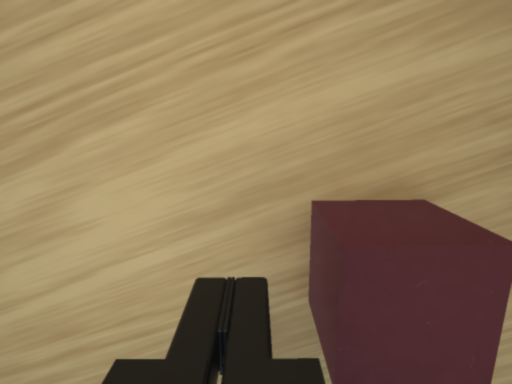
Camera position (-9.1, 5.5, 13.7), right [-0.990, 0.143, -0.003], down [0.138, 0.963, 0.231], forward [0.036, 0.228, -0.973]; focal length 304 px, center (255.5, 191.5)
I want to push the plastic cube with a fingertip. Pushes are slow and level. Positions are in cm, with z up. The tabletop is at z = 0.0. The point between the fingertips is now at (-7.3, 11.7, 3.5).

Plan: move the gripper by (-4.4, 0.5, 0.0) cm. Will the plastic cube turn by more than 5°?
No
